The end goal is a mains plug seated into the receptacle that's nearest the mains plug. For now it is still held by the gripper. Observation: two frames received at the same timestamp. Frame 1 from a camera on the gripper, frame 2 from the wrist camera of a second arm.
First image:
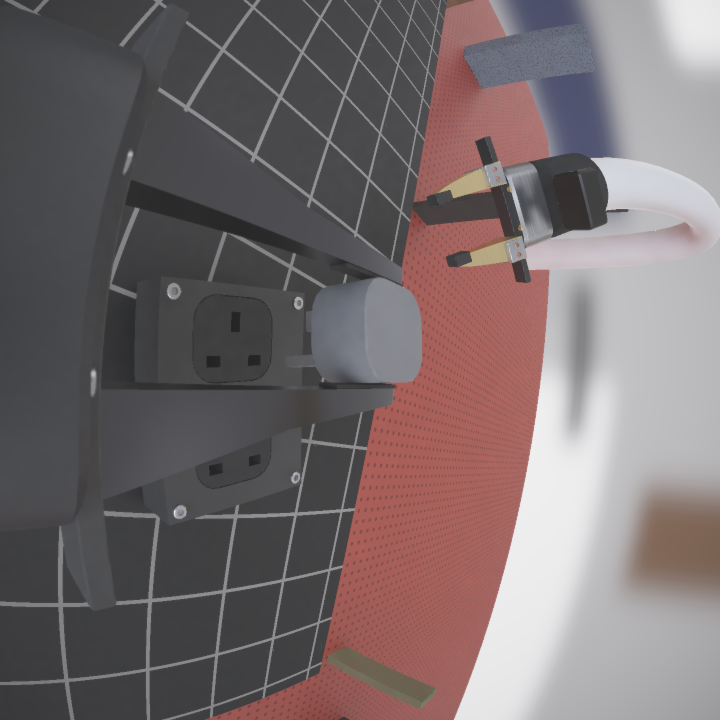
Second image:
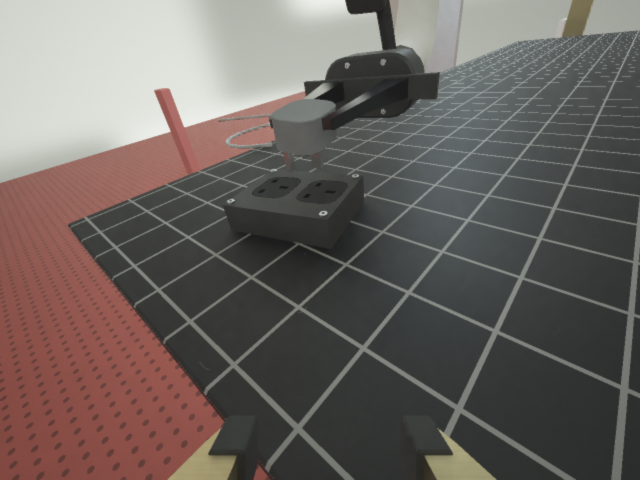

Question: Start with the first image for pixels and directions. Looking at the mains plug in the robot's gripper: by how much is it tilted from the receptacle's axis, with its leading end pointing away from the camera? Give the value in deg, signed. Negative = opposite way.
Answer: -5
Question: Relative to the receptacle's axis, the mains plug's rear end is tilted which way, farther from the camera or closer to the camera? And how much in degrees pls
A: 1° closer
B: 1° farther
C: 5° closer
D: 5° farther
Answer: D
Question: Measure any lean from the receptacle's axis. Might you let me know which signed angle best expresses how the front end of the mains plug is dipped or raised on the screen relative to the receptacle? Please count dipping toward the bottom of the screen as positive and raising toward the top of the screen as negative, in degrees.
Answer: +6°
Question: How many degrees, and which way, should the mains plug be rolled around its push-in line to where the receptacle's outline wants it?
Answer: 4° counterclockwise.
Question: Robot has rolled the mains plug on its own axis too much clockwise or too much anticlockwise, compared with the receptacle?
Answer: clockwise
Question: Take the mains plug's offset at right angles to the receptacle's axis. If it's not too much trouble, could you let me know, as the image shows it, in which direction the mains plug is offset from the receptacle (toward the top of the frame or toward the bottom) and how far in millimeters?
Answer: Toward the top of the frame, 1.0 mm
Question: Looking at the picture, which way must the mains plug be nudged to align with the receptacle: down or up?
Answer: Down
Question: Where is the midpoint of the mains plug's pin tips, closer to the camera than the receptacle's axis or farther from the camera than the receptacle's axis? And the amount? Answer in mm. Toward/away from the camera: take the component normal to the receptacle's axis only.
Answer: Farther, 16.1 mm
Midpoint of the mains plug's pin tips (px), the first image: (308, 340)
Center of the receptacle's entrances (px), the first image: (235, 339)
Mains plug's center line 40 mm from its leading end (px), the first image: (394, 332)
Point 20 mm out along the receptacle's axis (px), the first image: (263, 340)
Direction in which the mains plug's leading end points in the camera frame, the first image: [-0.85, 0.05, 0.53]
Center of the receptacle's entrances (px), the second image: (322, 191)
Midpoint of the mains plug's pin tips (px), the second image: (309, 165)
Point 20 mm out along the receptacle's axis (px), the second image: (319, 168)
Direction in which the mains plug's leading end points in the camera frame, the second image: [0.07, 0.74, 0.66]
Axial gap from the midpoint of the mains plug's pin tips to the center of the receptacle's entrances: 29.1 mm
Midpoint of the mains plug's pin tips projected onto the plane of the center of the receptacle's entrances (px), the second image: (314, 200)
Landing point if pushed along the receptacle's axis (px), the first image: (263, 338)
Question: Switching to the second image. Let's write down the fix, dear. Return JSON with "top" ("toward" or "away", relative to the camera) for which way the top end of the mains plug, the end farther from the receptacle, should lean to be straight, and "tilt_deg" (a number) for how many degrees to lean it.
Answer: {"top": "away", "tilt_deg": 7}
